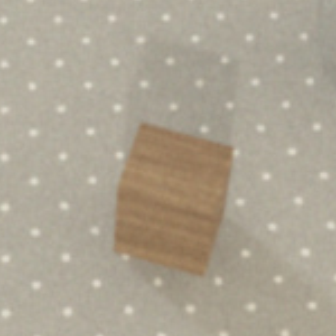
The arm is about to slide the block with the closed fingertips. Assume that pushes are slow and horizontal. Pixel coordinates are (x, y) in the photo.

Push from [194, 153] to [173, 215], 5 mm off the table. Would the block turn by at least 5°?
No
